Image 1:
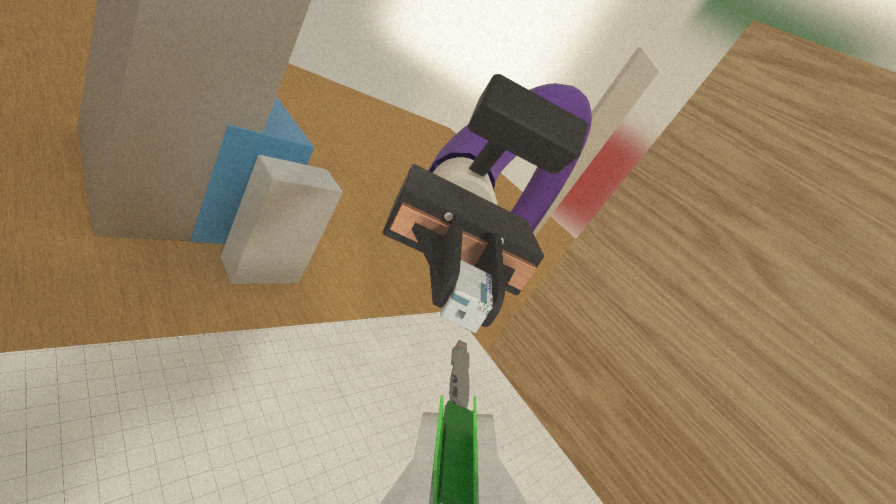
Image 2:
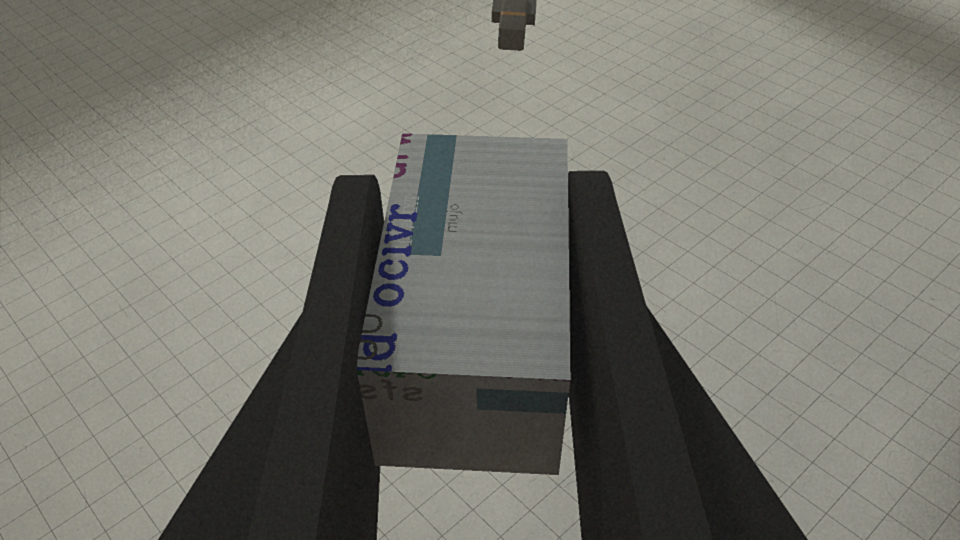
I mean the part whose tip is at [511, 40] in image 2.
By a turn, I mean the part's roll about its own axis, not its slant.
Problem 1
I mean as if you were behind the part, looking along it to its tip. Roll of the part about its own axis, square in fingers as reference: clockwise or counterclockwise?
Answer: Clockwise
